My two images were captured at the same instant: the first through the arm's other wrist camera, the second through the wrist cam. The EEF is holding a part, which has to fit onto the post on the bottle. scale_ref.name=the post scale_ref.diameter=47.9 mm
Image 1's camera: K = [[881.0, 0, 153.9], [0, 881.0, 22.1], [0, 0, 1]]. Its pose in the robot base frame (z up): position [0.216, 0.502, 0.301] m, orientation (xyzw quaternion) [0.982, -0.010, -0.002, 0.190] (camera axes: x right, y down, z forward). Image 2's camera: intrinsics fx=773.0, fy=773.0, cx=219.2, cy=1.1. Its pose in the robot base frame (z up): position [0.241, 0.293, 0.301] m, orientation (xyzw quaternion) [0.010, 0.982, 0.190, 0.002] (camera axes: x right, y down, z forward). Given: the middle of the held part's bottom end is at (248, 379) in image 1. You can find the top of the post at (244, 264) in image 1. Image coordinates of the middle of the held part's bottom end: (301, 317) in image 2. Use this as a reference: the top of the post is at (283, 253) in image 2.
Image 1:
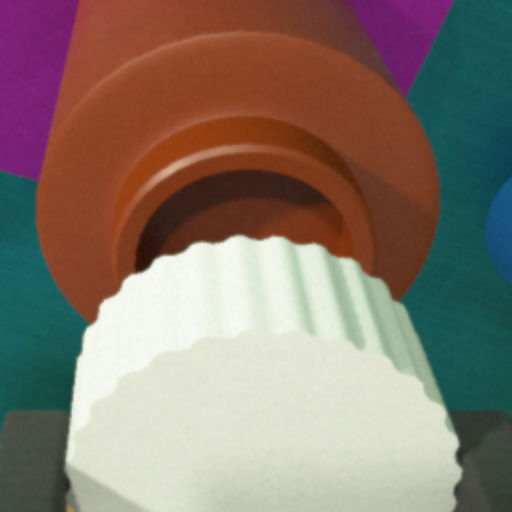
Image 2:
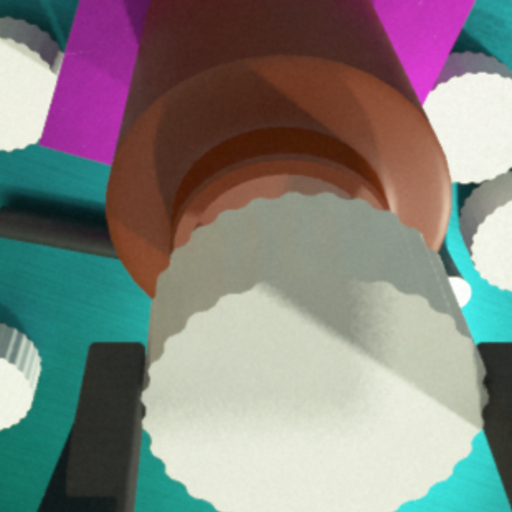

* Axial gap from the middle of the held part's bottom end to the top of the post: 22.6 mm
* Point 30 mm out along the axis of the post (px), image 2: (296, 371)
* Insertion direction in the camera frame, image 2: [0.00, -0.37, 0.93]
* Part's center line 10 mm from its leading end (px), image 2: (307, 362)
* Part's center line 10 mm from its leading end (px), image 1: (255, 430)
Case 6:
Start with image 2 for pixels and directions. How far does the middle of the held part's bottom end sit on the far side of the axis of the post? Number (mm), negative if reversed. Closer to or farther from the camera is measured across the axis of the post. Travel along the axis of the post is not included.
-4.6
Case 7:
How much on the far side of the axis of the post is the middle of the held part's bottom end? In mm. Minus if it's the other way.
-4.6
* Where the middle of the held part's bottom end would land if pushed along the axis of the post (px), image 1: (236, 286)
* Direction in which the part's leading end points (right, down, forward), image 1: [0.01, -0.37, 0.93]
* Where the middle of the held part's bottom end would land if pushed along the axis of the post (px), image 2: (290, 235)
